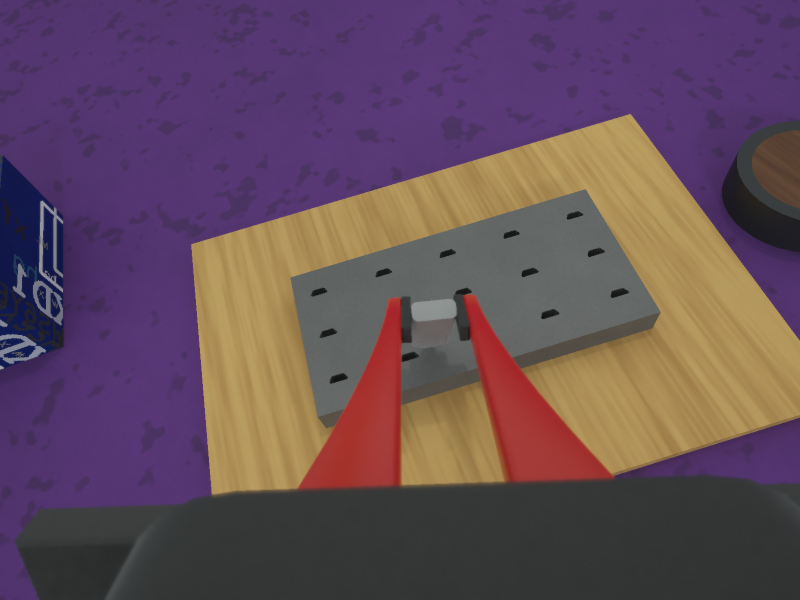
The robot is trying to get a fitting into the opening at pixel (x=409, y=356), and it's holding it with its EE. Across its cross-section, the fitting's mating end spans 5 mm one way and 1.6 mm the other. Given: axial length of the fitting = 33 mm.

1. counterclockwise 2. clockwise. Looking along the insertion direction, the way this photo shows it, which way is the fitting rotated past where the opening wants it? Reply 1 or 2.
2
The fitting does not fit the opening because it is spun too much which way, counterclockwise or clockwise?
clockwise
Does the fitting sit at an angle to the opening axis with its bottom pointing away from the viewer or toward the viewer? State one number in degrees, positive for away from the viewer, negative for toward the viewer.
13
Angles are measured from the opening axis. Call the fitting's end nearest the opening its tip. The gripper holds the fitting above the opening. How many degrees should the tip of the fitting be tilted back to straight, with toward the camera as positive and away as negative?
+13°
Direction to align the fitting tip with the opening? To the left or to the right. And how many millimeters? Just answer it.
Left, 6.5 mm
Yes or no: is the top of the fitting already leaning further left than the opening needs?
no
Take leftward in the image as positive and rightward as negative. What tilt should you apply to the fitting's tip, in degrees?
-5°
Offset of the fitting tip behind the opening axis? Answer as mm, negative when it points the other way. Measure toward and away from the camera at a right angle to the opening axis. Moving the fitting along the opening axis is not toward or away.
1.2
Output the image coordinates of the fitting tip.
(428, 344)
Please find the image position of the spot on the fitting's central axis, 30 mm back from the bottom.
(433, 314)
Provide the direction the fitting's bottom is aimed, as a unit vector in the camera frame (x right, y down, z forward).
[0.00, 0.33, 0.94]
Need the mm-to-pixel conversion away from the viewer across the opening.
3.0
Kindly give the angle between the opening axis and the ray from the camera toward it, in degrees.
26°
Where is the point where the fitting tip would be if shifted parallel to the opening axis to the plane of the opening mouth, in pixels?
(429, 348)
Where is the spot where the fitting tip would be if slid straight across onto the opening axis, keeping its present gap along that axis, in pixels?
(408, 353)
